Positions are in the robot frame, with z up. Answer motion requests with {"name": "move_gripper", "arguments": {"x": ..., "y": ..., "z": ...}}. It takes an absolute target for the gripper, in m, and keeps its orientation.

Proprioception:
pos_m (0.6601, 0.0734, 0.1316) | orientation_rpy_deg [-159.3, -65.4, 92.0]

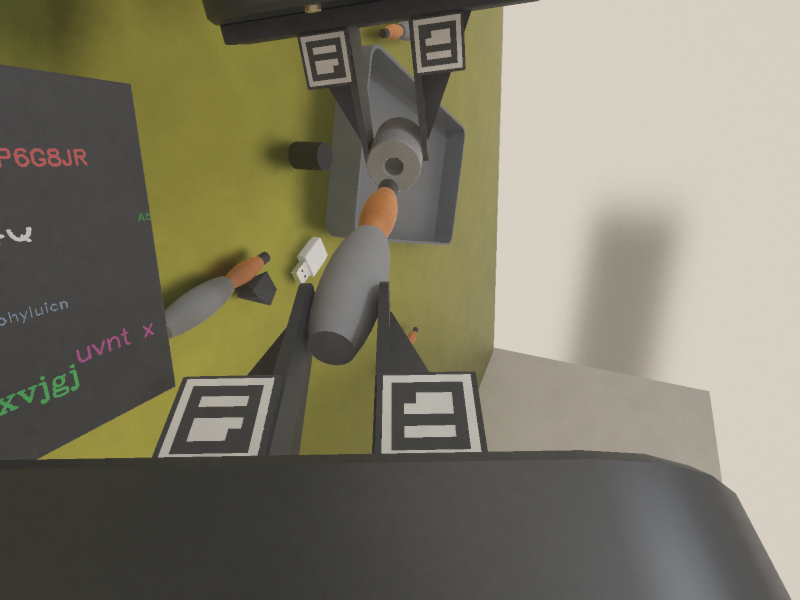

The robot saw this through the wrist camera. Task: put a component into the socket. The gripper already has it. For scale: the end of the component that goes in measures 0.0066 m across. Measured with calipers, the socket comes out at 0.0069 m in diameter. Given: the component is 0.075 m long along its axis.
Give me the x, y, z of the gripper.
(0.6601, 0.0734, 0.1316)
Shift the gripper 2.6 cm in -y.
{"name": "move_gripper", "arguments": {"x": 0.6601, "y": 0.0474, "z": 0.1316}}
